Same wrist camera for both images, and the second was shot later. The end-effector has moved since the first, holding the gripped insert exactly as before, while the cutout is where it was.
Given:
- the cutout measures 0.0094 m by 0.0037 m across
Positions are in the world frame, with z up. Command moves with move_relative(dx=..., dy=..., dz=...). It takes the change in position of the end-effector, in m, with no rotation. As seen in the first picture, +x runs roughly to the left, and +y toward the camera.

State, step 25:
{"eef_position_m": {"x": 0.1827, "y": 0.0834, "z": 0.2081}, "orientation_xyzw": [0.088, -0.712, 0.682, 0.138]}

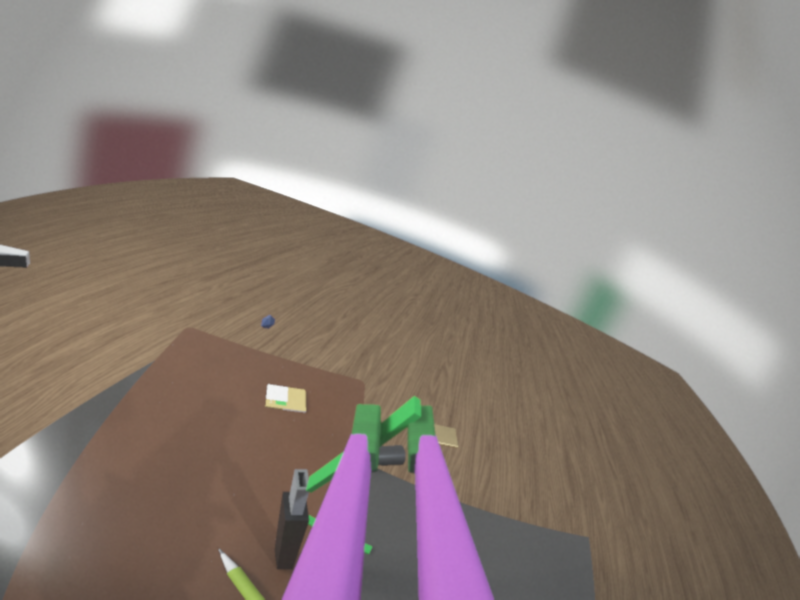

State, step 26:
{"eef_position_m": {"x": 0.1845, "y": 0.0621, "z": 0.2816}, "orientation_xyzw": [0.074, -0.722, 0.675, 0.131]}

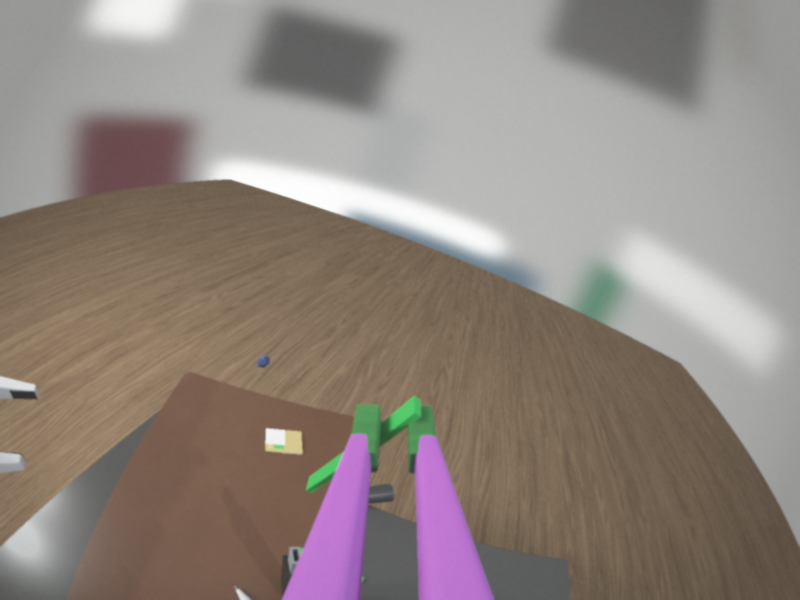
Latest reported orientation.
[0.074, -0.722, 0.675, 0.131]
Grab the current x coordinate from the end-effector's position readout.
0.1845
